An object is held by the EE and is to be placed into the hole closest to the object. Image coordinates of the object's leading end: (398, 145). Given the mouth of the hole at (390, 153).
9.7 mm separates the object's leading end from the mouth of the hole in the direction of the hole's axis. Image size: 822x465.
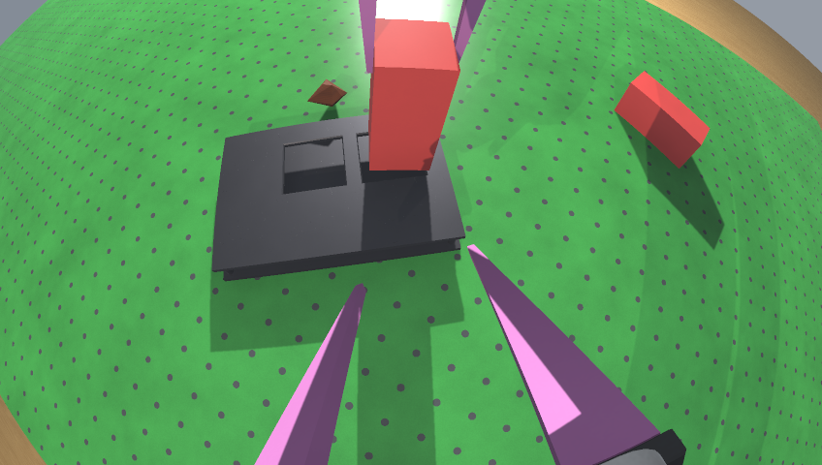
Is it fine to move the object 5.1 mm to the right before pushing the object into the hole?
Not yet. That move goes the wrong way. Swing the object's top 5° to the left and 3° away from the viewer, pivoting on its bottom. Roll it 5° anticlockwise, as seen from its top. Shift the object 5.1 mm to the left. Then push it straight in.
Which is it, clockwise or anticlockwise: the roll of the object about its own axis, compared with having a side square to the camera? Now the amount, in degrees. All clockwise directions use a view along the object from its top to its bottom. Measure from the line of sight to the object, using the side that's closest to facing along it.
anticlockwise, 10°
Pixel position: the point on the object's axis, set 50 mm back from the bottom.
(406, 94)
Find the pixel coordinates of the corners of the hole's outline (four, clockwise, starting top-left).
(357, 133), (415, 127), (426, 174), (362, 182)
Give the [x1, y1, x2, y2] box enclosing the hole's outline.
[357, 127, 426, 182]
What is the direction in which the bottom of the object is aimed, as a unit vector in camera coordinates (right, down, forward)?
[-0.12, 0.38, 0.92]
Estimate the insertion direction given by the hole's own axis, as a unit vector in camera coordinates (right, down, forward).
[-0.04, 0.43, 0.90]
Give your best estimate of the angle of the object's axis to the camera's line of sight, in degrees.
36°
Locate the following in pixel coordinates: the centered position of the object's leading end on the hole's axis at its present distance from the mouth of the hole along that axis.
(390, 144)
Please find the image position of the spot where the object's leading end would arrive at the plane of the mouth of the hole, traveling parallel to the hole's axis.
(397, 154)
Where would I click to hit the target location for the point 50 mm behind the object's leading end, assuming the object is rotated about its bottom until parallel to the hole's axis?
(399, 91)
